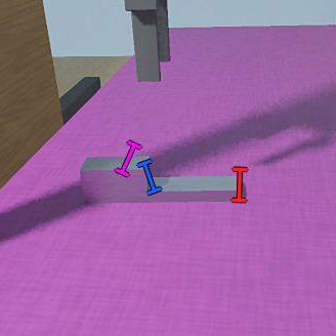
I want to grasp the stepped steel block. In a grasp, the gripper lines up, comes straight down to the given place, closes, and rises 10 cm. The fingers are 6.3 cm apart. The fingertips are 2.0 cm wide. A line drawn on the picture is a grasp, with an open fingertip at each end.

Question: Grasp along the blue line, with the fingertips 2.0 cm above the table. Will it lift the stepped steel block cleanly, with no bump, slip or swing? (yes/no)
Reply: yes
